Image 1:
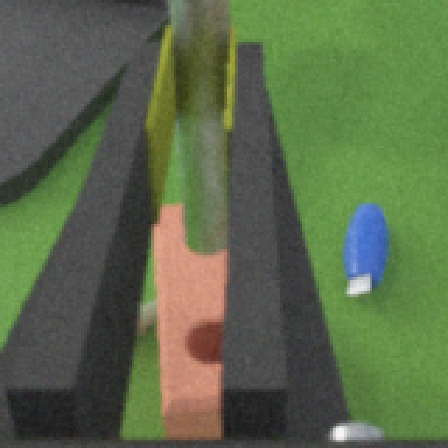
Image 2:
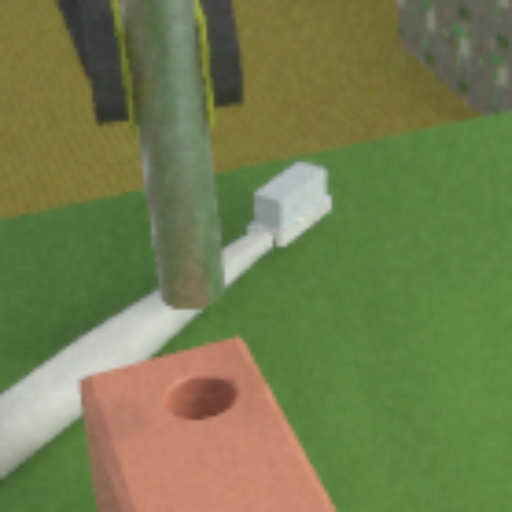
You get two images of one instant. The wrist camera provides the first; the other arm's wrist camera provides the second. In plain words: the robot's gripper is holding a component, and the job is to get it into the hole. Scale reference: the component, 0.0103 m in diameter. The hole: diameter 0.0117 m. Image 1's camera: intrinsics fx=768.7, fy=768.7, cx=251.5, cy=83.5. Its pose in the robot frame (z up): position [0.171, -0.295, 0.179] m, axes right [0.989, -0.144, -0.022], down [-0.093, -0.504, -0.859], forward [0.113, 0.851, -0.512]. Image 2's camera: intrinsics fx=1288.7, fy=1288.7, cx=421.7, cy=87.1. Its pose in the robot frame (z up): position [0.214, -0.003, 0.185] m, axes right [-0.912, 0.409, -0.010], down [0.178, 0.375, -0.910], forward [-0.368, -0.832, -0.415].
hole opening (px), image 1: x=213, y=340
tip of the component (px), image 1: x=208, y=238
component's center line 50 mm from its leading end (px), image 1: x=200, y=14
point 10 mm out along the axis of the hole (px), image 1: x=211, y=307
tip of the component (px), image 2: x=193, y=290
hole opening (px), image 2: x=200, y=394
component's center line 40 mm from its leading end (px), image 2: x=164, y=61
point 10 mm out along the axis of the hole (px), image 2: x=196, y=346
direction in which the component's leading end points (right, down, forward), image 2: [0.02, 0.90, 0.44]
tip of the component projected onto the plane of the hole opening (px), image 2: x=205, y=414
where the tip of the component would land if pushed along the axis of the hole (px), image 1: x=214, y=321

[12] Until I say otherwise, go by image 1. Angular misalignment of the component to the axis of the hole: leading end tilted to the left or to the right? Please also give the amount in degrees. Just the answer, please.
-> left, 1°

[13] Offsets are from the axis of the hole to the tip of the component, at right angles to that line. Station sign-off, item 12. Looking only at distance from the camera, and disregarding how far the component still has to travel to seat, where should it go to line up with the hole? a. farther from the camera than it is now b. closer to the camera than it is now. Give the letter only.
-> b

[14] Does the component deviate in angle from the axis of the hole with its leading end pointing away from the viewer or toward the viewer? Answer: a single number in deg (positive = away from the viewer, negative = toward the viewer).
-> -1

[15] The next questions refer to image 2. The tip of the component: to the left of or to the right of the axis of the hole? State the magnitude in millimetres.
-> right, 0.4 mm

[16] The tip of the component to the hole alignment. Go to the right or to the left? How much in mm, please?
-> left, 0.4 mm
